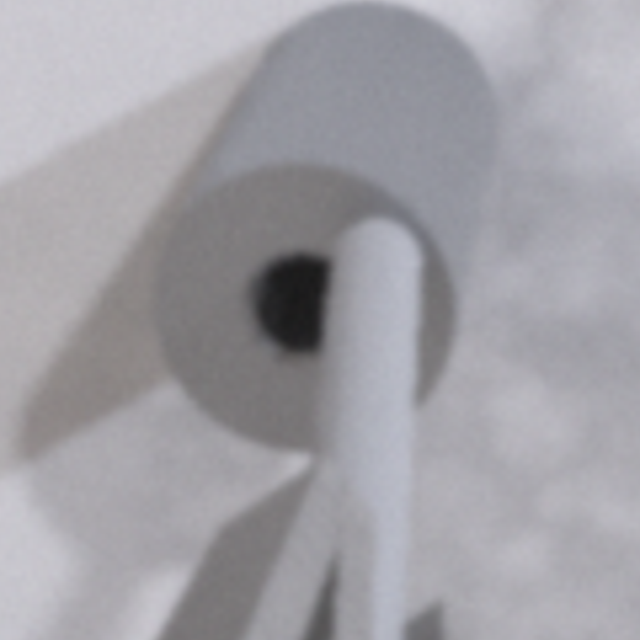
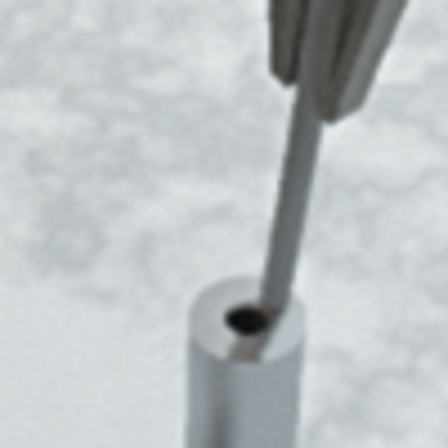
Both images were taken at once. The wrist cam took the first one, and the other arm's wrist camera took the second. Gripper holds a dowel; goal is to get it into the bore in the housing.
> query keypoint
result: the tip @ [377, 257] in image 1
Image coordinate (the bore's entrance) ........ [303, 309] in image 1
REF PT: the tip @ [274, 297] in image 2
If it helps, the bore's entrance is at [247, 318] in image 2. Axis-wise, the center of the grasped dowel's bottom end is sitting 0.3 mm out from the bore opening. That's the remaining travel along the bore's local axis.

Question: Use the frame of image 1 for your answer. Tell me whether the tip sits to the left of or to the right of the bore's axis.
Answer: Right
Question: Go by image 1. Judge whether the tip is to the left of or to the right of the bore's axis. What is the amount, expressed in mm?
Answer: Right, 2.7 mm
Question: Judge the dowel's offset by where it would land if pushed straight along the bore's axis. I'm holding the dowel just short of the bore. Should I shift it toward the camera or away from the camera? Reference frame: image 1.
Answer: I should shift it away from the camera.
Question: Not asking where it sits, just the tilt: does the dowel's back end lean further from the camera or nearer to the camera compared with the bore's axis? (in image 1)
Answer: Further
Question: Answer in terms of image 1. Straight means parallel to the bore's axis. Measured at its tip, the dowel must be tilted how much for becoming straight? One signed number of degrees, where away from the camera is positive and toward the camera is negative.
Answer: +1.7°
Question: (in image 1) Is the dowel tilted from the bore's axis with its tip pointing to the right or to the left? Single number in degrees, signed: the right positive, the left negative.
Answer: -5.4
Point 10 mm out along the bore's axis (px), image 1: [274, 388]
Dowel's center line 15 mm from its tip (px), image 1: [366, 393]
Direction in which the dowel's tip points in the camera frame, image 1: [0.03, -0.24, 0.97]
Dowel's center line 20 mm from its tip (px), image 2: [297, 176]
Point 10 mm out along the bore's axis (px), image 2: [251, 257]
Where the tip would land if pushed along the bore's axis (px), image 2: [274, 299]
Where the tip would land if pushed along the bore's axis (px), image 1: [377, 254]
